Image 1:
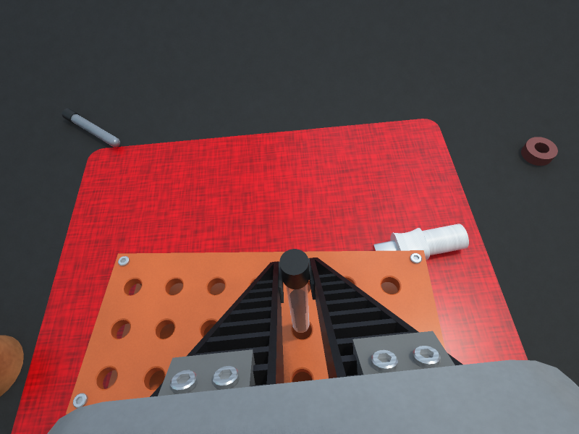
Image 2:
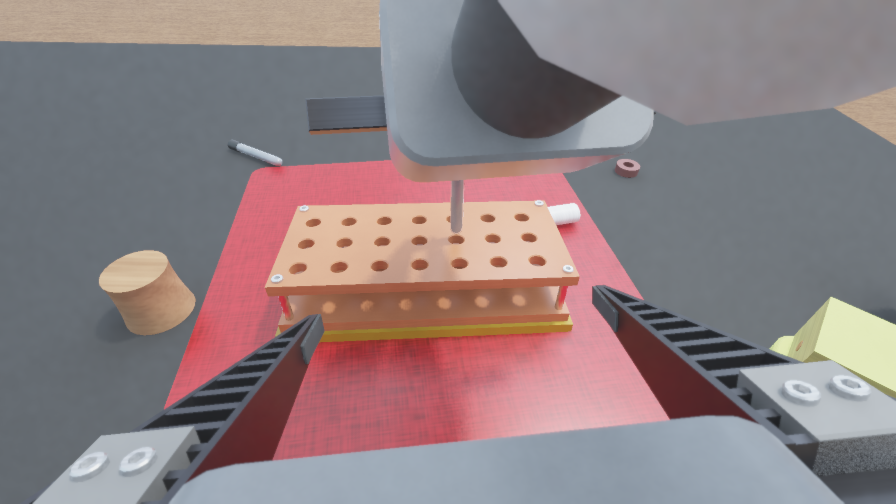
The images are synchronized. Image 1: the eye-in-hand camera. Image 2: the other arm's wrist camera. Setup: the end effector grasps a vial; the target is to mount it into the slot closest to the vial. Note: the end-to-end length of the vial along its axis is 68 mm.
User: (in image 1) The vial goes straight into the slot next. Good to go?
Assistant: Yes. It's lined up and straight, so slide it straight in.
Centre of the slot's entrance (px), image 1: (302, 329)
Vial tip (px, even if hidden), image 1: (301, 326)
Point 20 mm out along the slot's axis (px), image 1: (300, 315)
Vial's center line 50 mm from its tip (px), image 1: (296, 284)
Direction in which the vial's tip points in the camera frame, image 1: [0.06, 0.56, 0.82]
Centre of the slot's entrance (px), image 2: (456, 239)
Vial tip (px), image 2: (456, 233)
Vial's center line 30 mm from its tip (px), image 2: (457, 191)
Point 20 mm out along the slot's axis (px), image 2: (457, 212)
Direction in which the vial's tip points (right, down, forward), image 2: [-0.01, 0.79, 0.62]
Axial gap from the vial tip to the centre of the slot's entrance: 5.0 mm
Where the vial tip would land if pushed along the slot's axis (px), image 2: (455, 239)
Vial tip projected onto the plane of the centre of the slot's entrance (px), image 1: (301, 329)
